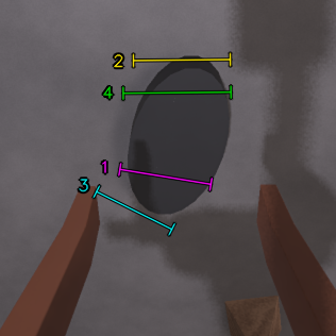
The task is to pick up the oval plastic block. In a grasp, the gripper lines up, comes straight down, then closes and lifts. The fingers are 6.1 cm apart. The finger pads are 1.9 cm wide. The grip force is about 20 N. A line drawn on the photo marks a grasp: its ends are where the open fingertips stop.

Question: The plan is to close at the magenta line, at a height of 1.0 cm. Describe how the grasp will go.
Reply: It's held firmly, and lifts cleanly.
